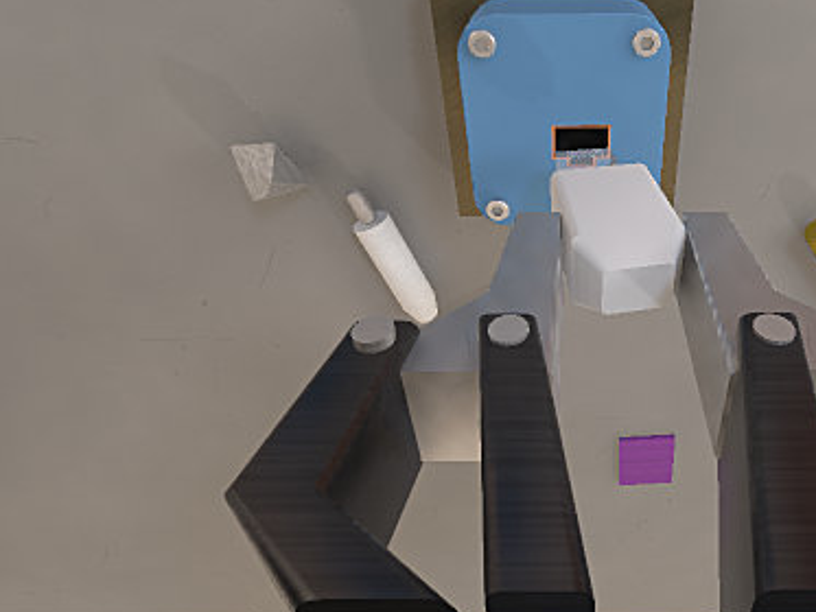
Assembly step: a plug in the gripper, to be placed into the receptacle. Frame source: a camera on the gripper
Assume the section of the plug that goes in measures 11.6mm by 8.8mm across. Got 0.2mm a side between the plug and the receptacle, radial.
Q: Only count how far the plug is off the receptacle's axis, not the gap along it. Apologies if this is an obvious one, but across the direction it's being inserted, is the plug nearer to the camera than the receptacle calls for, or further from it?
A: further
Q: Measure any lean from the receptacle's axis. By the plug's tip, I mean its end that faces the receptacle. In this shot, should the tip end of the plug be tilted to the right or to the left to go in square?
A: It should be tilted to the right.
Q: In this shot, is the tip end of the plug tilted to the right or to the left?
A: It's tilted to the left.
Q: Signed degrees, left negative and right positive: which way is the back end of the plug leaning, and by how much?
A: +9°
